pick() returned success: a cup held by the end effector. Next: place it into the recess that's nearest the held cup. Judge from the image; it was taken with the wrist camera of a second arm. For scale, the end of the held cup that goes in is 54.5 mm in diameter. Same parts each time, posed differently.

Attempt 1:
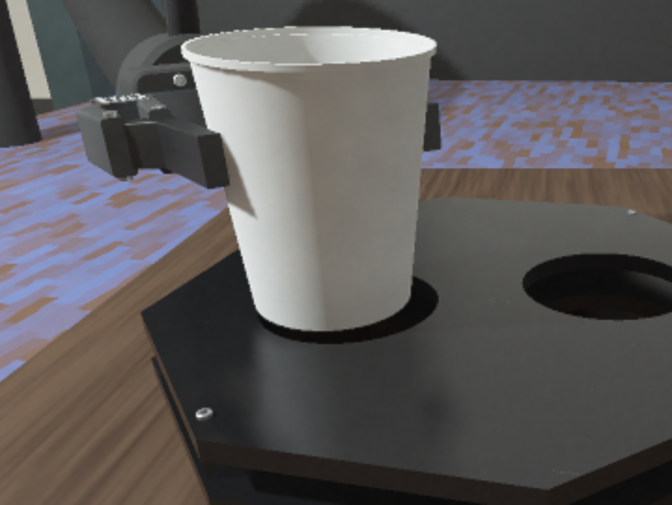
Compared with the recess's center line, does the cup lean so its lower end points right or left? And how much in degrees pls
1° left

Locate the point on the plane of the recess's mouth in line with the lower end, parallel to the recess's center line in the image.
(335, 303)

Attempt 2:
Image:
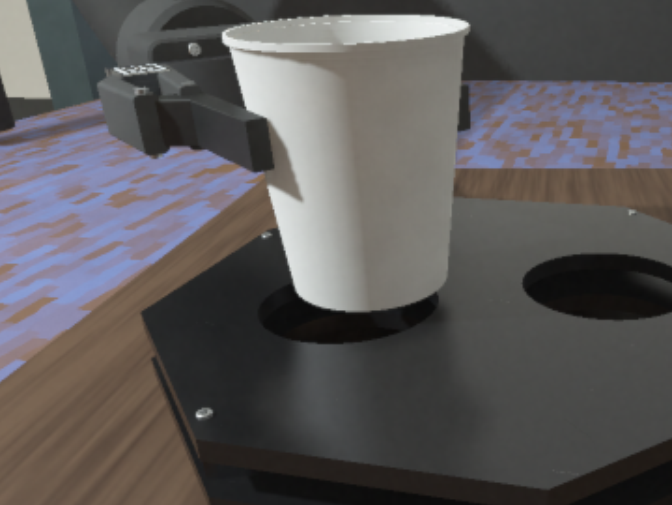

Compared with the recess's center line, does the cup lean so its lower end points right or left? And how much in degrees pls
0°

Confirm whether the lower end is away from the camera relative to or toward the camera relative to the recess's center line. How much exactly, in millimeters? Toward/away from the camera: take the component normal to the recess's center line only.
4.1 mm away

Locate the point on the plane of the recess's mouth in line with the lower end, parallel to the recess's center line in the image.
(373, 296)

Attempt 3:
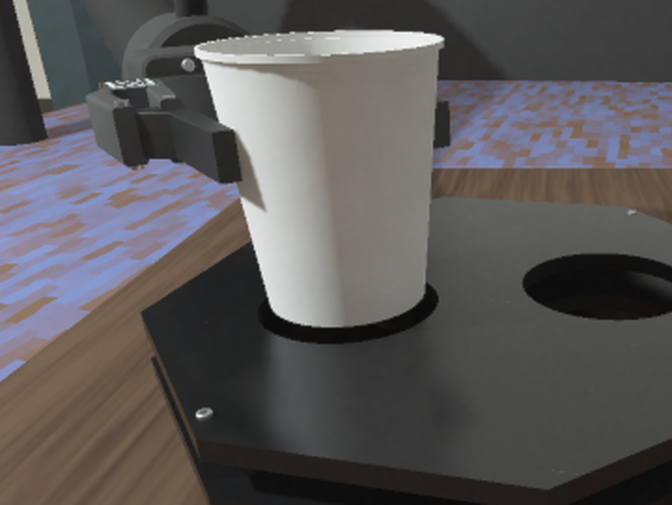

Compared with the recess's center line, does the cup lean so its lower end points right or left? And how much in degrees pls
0°

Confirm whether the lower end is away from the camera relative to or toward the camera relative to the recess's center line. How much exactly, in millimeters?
0.0 mm

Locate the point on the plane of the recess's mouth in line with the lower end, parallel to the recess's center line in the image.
(349, 302)

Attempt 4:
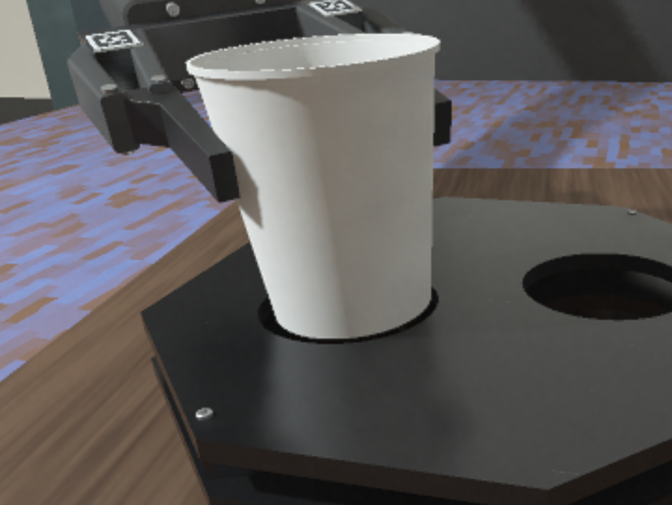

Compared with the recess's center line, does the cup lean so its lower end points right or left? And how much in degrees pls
3° right

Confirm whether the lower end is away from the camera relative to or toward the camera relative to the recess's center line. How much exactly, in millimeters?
4.1 mm toward

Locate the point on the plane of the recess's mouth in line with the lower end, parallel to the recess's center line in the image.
(354, 306)

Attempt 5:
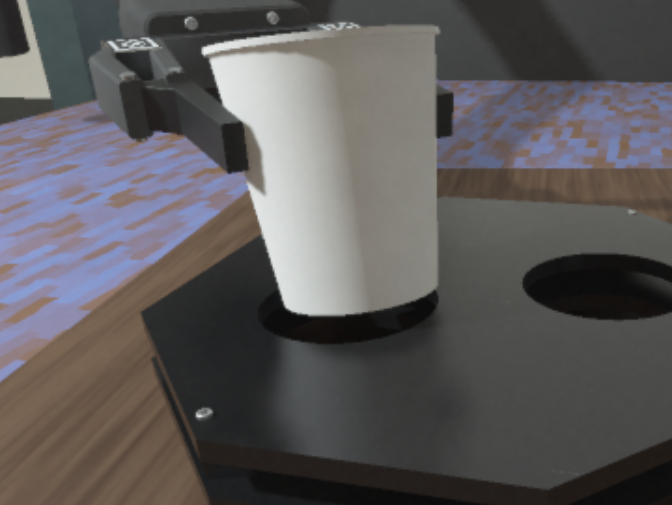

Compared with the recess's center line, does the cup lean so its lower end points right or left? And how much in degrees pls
3° right

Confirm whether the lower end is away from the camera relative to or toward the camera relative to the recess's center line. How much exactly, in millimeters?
1.1 mm toward

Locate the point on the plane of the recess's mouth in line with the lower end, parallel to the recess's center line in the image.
(363, 302)

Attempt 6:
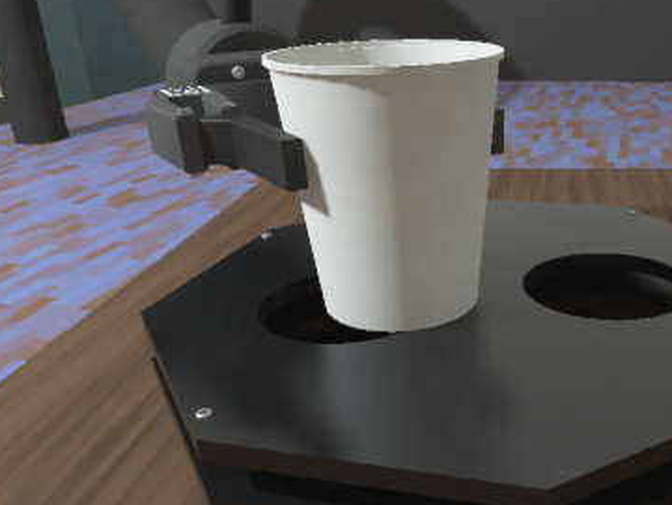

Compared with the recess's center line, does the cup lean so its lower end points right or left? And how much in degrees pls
0°

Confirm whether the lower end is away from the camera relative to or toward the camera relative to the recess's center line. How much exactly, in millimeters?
0.1 mm away

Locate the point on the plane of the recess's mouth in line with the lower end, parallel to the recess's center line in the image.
(402, 298)

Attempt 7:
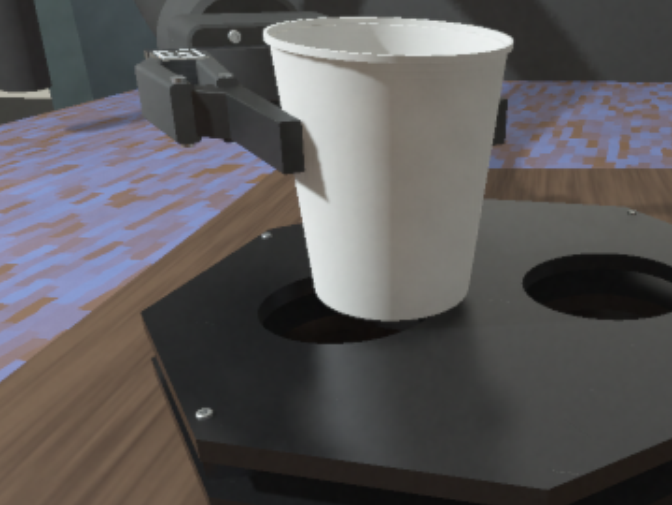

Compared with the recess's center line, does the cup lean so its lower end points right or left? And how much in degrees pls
3° left

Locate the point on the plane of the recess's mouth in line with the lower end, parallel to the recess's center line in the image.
(393, 299)

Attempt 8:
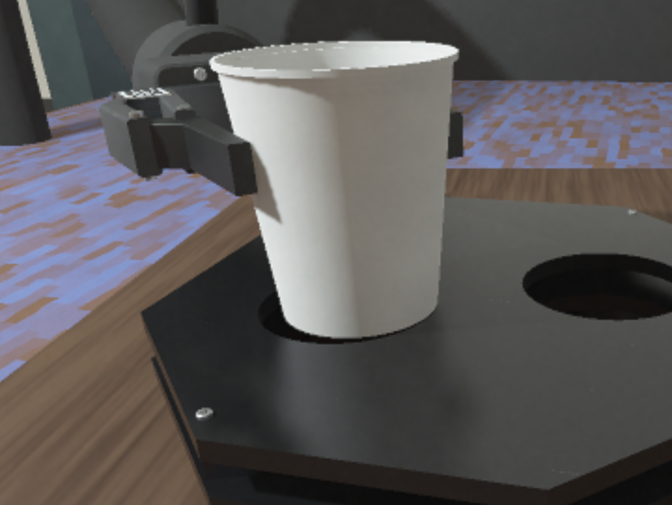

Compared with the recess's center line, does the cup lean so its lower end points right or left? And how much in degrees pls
0°

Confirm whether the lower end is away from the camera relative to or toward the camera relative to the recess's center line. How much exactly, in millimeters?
1.7 mm toward

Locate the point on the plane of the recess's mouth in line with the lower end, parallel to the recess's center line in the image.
(361, 303)
